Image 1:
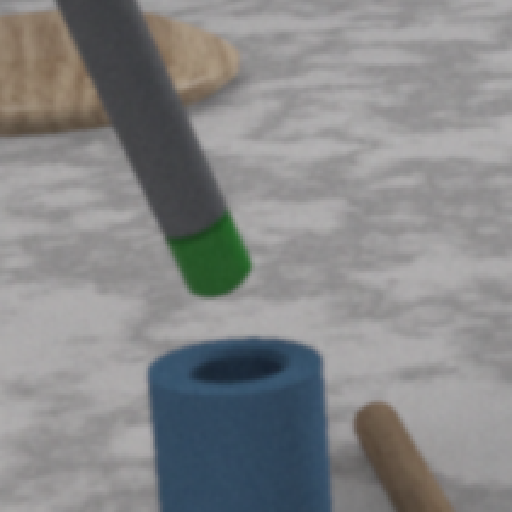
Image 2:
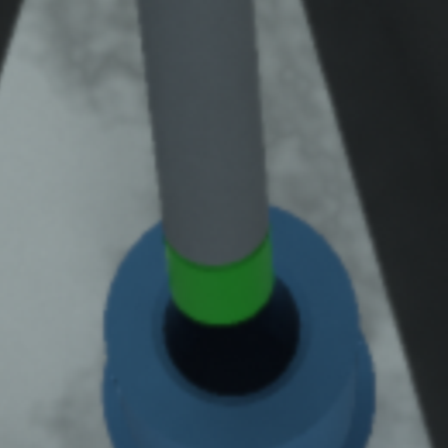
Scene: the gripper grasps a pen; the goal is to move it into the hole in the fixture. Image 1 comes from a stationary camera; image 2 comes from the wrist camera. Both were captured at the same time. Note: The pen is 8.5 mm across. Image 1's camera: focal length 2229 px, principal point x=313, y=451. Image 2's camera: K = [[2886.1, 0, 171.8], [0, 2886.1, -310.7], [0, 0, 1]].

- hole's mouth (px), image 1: x=234, y=365
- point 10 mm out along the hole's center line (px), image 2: x=228, y=298
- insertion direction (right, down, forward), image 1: [0.06, 0.93, 0.36]
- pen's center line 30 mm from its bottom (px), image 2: x=200, y=58
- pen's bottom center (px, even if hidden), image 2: x=221, y=285
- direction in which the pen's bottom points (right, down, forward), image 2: [0.06, 0.71, 0.71]
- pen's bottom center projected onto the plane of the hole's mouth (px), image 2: x=225, y=314
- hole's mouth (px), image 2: x=231, y=324

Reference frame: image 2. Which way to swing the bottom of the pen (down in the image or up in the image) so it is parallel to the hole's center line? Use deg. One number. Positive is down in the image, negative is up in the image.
-21

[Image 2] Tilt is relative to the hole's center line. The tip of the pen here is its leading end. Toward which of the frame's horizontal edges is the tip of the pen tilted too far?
Toward the bottom edge
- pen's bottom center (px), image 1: x=223, y=283
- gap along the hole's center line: 11 mm

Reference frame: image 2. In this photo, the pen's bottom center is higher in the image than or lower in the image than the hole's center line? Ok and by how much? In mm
higher, 1 mm

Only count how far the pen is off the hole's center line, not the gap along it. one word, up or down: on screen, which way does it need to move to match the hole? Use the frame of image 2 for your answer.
down
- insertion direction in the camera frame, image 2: [0.04, 0.41, 0.91]

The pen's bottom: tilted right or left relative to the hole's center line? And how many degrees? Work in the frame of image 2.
right, 1 degree

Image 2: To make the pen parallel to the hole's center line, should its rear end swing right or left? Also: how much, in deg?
right, 1 degree

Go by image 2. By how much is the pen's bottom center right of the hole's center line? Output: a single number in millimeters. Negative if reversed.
-1
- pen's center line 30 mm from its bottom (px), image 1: x=124, y=63
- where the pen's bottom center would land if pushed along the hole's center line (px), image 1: x=229, y=367
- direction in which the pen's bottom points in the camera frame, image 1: [0.35, 0.79, 0.50]

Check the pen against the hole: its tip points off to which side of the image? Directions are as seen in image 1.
Right

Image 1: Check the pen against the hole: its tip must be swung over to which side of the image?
Left
